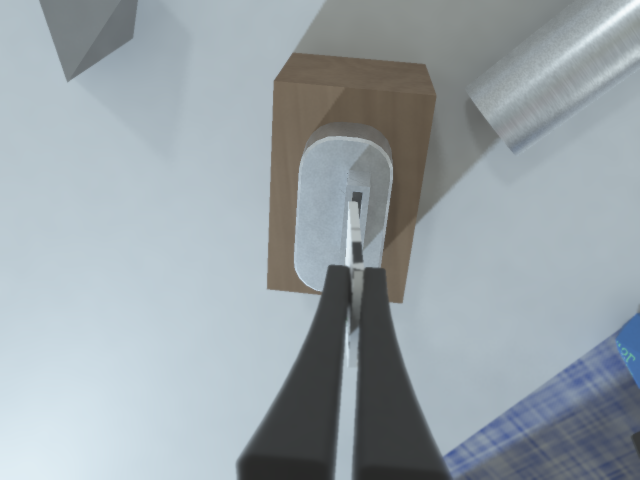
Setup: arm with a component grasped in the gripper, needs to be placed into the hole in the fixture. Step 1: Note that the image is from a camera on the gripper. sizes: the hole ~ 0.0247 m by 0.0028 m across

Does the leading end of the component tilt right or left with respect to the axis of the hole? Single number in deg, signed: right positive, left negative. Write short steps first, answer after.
Leading end at [350, 245]
30 mm back along its center line: [354, 315]
If it were straight, that would be at [344, 314]
The difference has a component of 10.1 px right
At about 4.92 px/mm, that's 10.1 / 4.92 = 2.1 mm
Its tail end leans asin(2.1 / 30) = 4° that way, so its leading end points left
=> -4

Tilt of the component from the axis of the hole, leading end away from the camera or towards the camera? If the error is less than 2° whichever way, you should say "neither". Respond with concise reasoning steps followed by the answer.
If it were straight, the component would be seen about 28° from end-on
It's seen about 28° from end-on
Its tail end leans 28 - 28 = 0°
=> neither

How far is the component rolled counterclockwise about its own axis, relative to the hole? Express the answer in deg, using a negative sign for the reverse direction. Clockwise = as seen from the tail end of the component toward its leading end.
3

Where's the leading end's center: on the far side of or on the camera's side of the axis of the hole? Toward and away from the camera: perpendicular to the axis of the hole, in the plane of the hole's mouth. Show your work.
Leading end at [350, 245], hole at [353, 230]
Gap along the axis ≈ 29.3 mm
Pushed straight in, it lands at [354, 198]
Its miss has a component of 32.0 px towards the camera
Scale that way ≈ 3.07 px/mm
Offset = 32.0 / 3.07 = 10.4 mm
=> camera's side

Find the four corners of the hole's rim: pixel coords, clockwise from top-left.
[352, 191], [362, 192], [354, 266], [345, 265]

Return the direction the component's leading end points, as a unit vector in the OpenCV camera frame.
[0.02, -0.47, 0.88]

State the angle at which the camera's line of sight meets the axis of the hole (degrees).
27

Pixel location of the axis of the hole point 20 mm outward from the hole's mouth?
[351, 263]

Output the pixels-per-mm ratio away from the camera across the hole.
3.0

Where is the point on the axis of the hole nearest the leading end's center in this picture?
[349, 281]
